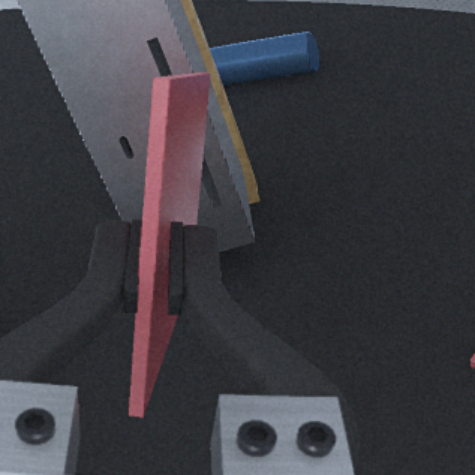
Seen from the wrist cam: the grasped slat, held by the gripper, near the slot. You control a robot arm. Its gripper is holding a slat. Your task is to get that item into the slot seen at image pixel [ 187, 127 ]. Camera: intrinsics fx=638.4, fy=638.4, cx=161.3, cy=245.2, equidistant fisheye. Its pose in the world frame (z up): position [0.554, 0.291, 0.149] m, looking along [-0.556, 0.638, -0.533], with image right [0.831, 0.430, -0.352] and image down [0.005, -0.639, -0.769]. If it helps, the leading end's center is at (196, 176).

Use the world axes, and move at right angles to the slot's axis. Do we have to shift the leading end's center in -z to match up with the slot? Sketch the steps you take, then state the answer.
Move right ≈ -2.4 mm, along [0.86, 0.42, -0.30]
Move away from the camera ≈ -8.1 mm, along [-0.27, -0.13, -0.95]
z: -2.4 × -0.3 + -8.1 × -0.95 = 8.4 mm
Answer: No

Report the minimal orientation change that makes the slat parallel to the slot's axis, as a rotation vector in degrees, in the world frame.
[18, 9, 0]

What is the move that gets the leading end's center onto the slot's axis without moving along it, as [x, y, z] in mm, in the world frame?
[0.2, 0.1, 8.5]

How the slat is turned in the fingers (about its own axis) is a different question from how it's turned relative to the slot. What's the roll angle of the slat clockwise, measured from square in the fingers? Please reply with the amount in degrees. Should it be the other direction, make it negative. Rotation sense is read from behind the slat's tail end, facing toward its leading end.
1

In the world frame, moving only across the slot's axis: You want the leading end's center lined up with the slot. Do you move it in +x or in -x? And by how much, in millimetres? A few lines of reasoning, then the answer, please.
Move right ≈ -2.4 mm, along [0.86, 0.42, -0.30]
Move away from the camera ≈ -8.1 mm, along [-0.27, -0.13, -0.95]
x: -2.4 × 0.86 + -8.1 × -0.27 = 0.1 mm
Answer: +x, 0.1 mm

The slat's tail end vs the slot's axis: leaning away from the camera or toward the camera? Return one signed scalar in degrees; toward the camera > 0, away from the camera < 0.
19

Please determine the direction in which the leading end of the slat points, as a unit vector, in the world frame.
[-0.40, 0.85, -0.35]

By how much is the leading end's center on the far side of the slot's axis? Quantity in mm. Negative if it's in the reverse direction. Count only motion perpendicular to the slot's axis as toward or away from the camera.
8.1

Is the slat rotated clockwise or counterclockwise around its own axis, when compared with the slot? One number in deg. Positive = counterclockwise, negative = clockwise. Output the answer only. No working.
-23

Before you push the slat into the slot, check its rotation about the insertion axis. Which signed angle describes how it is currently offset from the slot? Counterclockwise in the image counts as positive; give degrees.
-23°

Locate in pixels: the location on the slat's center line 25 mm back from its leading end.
(187, 192)

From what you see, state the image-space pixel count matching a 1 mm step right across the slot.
3.1

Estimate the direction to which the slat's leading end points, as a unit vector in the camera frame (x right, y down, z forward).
[0.15, -0.28, 0.95]

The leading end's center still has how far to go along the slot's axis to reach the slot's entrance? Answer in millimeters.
17.6 mm

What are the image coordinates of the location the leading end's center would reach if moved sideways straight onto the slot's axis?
(187, 152)

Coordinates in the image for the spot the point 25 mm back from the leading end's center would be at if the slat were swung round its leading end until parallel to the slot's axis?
(198, 221)

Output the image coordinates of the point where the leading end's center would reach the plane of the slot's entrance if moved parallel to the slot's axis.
(195, 150)

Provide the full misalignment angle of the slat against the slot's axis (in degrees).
20 degrees
